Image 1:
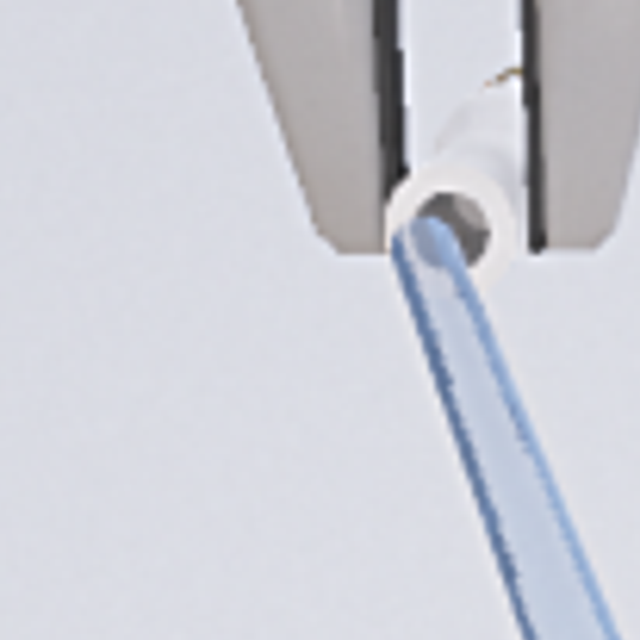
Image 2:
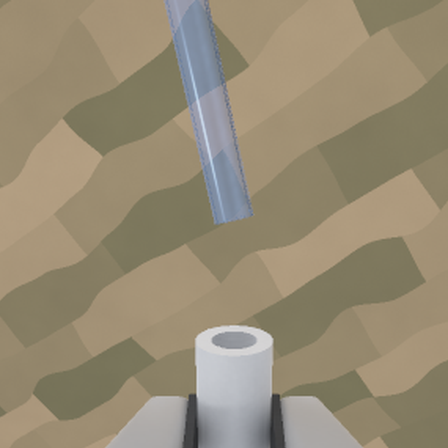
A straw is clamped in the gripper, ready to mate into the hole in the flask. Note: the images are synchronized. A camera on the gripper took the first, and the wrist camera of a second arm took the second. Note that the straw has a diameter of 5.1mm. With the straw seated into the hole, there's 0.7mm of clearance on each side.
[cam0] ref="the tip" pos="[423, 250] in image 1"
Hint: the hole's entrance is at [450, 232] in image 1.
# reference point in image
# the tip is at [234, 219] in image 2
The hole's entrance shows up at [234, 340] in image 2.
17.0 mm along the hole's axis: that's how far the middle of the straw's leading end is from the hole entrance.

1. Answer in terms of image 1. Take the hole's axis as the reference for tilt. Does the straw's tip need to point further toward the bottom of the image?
Yes
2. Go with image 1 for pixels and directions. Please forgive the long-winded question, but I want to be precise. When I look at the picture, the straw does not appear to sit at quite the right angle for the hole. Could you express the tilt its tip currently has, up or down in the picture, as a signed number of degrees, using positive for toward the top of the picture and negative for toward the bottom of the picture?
+9.3°
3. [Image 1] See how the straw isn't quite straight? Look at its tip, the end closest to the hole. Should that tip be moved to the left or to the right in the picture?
Right
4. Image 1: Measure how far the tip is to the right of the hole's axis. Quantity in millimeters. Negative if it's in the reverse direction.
0
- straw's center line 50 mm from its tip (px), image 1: [512, 484]
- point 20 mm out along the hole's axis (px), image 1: [419, 263]
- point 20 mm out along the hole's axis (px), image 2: [234, 194]
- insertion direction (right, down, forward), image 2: [0.00, 0.90, 0.44]
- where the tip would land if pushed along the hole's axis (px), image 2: [234, 341]
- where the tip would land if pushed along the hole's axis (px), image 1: [449, 224]
